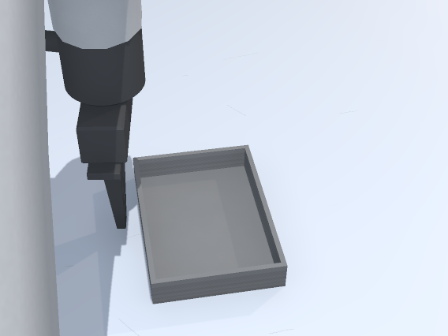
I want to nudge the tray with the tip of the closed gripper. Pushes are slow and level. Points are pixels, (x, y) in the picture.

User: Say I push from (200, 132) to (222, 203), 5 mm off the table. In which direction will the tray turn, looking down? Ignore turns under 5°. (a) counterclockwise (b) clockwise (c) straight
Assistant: b
